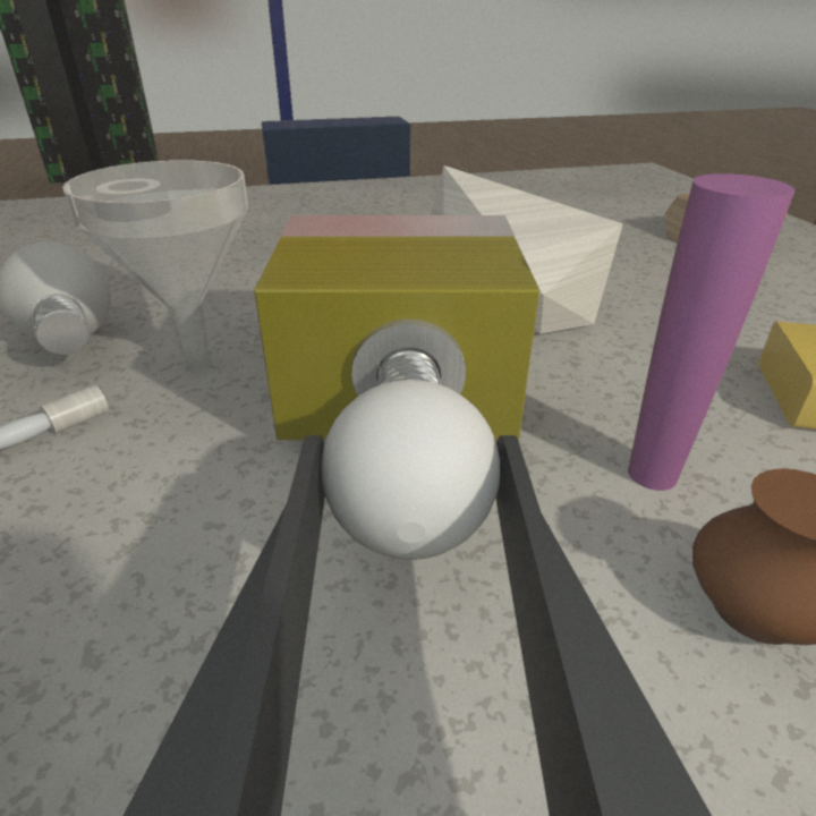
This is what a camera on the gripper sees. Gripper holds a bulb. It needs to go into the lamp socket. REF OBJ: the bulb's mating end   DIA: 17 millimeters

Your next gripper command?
It's lined up and straight, so slide it straight in.
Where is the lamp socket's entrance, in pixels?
[408, 375]
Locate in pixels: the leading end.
[408, 376]
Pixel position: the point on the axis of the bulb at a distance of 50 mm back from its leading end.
[411, 501]
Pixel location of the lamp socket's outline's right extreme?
[441, 375]
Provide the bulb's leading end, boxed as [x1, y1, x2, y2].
[380, 351, 436, 399]
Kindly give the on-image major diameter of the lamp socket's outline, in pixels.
65 px
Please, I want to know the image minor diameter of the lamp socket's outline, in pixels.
55 px
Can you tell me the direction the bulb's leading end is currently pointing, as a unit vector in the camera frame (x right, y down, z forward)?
[0.00, -0.57, 0.82]
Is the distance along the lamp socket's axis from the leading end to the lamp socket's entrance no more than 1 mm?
Yes
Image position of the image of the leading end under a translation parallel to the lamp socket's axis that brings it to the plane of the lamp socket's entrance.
[408, 375]
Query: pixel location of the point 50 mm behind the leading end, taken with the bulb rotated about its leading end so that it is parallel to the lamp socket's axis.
[411, 501]
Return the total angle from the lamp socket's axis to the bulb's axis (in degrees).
0 deg
